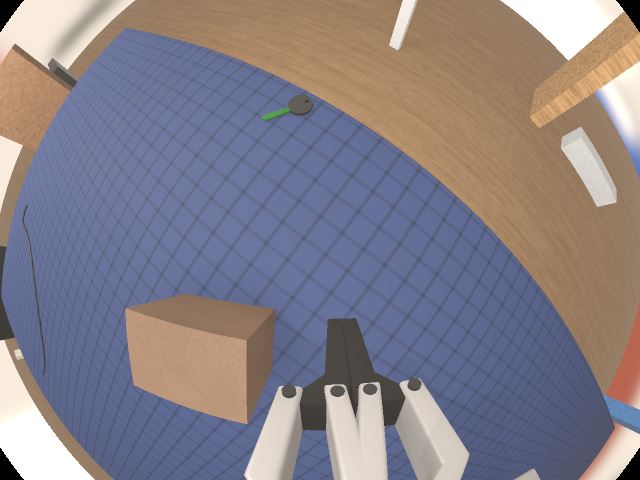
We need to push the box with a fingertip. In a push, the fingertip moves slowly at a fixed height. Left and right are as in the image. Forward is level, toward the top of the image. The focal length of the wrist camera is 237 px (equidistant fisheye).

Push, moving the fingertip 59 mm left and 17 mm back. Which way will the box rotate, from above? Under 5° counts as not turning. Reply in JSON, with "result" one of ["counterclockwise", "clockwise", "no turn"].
{"result": "no turn"}

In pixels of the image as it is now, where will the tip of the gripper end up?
(230, 358)

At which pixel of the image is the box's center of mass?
(206, 347)

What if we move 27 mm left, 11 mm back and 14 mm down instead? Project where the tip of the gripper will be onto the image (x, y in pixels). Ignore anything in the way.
(290, 343)
